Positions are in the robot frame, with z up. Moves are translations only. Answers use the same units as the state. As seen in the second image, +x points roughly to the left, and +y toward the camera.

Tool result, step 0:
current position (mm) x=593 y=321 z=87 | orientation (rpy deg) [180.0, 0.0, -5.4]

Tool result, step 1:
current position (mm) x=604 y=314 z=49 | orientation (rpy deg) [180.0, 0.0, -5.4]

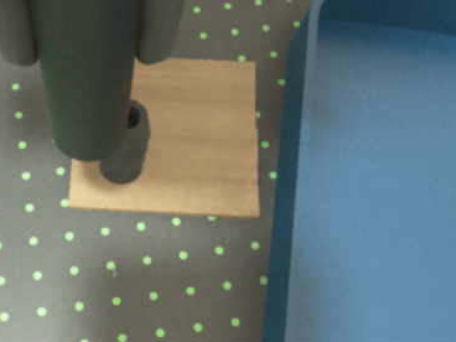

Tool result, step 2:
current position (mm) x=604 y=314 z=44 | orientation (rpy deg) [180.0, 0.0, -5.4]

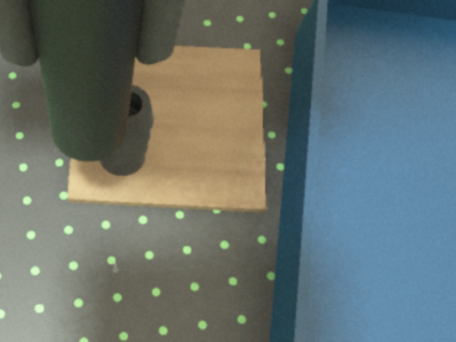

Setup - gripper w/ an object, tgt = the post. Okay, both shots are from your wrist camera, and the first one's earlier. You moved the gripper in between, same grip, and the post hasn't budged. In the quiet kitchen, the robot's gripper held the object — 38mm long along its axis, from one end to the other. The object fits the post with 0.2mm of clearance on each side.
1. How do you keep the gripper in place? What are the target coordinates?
x=604 y=314 z=44
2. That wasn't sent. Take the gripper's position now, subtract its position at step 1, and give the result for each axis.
x=0 y=0 z=-5
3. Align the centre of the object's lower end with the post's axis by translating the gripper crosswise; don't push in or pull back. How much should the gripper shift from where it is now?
x=-10 y=-6 z=0
